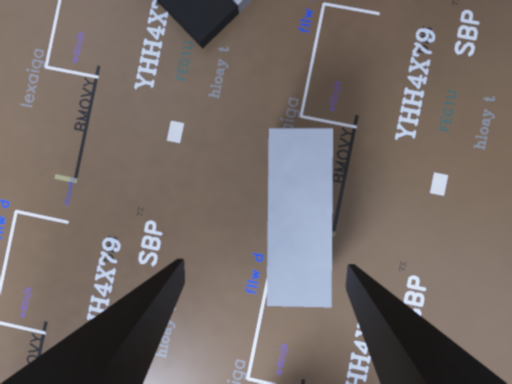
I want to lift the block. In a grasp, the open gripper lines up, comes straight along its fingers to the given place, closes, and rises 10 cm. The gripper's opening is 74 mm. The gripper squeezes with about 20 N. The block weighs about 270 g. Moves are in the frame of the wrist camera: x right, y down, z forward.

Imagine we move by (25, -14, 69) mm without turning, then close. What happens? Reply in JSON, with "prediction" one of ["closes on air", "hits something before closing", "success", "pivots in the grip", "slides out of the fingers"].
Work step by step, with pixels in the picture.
Open fingertips: (244, 224) and (354, 227)
Their height above the table: 62 mm
Way in: clear.
Between the pads: nothing. They close 5 mm short of it.
Answer: {"prediction": "closes on air"}
